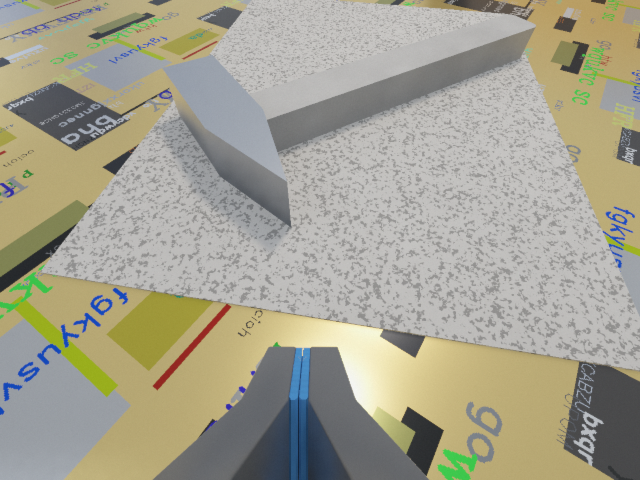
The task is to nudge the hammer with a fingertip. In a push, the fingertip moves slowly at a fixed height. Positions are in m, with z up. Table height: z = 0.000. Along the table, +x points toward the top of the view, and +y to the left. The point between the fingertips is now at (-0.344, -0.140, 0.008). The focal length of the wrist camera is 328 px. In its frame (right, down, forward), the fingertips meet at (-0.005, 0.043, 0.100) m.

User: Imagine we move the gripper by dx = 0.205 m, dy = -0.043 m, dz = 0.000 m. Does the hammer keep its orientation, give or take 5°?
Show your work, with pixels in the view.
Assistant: The push goes from (303, 381) to (376, 59).
In the view, it goes mostly up.
The center of mass is at (251, 118). Projected to the push's height, it's at (252, 127).
The push's line passes right of the center of mass.
Pushing up, right of the center of mass, turns it counterclockwise.
Answer: No.

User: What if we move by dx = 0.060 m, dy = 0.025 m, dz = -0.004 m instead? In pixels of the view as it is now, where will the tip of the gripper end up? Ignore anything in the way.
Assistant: (247, 232)
